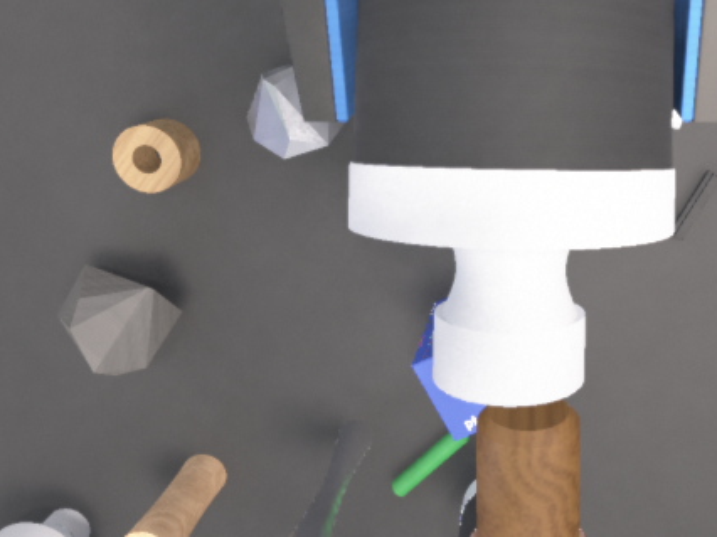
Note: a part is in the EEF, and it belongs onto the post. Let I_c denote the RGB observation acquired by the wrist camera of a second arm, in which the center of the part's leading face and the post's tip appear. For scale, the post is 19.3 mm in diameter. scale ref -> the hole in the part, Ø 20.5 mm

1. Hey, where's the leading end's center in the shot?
(508, 376)

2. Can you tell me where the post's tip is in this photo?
(528, 409)

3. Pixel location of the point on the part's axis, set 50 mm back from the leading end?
(515, 65)

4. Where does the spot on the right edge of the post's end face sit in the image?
(569, 408)

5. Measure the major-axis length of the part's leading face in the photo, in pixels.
151 px

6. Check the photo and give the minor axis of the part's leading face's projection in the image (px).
54 px

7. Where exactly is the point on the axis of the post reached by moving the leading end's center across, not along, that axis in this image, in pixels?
(528, 338)

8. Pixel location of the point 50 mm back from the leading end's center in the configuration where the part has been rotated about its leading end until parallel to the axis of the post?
(507, 62)

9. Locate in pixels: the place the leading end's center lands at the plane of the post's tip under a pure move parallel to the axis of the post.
(508, 457)

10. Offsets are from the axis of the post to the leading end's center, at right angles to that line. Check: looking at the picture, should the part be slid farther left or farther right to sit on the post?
Farther right

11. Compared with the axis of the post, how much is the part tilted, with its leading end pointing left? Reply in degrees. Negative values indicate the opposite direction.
1

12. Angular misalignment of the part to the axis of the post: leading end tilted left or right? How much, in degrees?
Left, 1°

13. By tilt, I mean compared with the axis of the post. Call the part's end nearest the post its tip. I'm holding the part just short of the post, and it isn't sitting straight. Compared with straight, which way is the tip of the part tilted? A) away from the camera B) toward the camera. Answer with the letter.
B

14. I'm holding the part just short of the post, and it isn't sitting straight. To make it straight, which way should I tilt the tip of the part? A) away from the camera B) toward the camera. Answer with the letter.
A

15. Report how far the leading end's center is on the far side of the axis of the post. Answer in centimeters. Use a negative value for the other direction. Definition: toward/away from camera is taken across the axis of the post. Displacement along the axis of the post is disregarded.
-1.57

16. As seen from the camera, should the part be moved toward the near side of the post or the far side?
far
